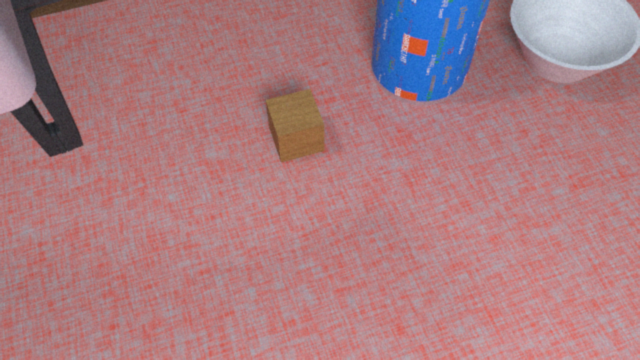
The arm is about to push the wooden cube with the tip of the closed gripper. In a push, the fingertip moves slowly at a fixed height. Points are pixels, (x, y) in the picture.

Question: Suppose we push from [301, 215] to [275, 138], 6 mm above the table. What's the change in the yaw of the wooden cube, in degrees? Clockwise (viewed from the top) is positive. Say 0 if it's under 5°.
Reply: 32
